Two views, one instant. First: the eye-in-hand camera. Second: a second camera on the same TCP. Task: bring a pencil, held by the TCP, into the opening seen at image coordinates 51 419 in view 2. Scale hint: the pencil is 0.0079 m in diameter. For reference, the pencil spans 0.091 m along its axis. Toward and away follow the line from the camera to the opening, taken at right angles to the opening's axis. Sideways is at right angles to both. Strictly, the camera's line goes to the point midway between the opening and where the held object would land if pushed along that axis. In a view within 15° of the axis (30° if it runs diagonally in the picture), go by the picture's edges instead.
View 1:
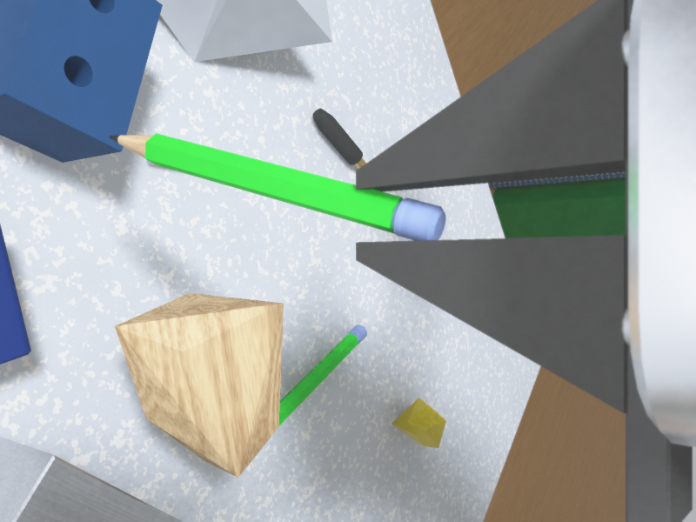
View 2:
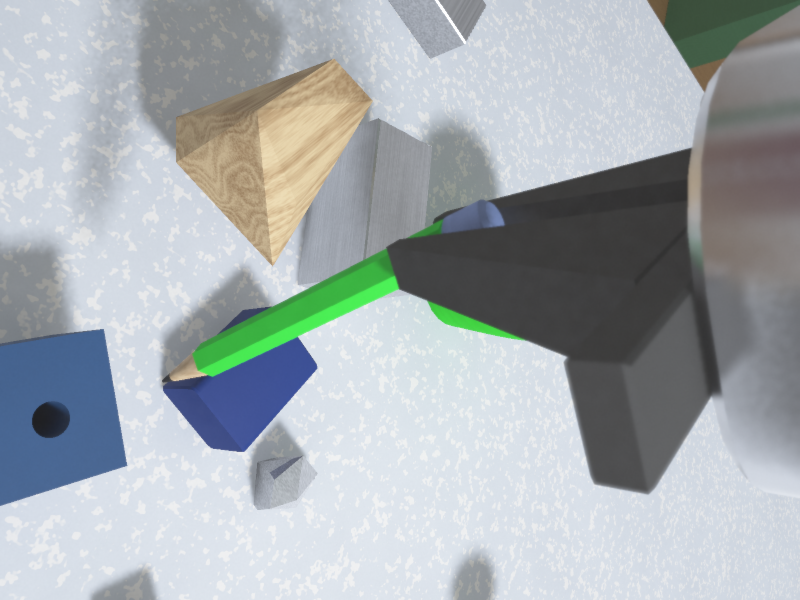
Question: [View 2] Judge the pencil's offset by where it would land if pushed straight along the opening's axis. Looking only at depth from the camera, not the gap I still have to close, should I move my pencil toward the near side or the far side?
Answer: Toward the near side.
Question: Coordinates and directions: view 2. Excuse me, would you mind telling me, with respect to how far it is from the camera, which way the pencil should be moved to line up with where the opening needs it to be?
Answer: Nearer the camera
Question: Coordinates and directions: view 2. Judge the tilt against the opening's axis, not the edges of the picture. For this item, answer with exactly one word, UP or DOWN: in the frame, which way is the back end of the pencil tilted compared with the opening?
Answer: UP
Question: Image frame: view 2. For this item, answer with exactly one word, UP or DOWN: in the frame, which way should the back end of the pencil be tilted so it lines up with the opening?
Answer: DOWN
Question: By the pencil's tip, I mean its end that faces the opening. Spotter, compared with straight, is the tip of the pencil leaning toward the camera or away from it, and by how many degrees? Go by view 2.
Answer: Toward the camera, 8.2°
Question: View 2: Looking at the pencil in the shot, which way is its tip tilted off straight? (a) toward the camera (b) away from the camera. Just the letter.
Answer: a
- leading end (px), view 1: (110, 136)
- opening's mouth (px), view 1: (78, 71)
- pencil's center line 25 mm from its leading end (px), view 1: (184, 157)
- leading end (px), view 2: (163, 381)
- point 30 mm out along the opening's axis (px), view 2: (107, 425)
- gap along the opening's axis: 16.9 mm
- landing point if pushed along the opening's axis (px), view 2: (130, 381)
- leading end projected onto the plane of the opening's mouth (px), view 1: (74, 144)
